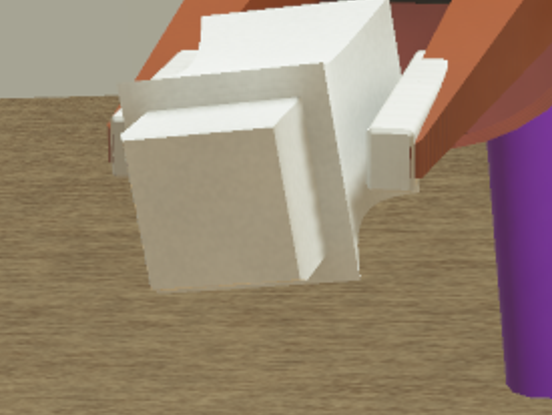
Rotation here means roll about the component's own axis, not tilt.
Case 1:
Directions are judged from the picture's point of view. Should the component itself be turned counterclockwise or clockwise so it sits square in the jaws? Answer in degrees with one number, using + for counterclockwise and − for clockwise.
-9
